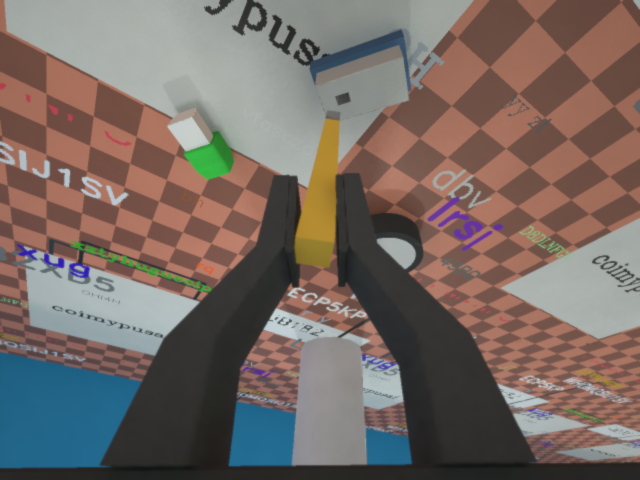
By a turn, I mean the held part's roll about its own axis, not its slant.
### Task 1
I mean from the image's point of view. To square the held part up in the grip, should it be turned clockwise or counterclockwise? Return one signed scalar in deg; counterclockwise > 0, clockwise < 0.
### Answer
8
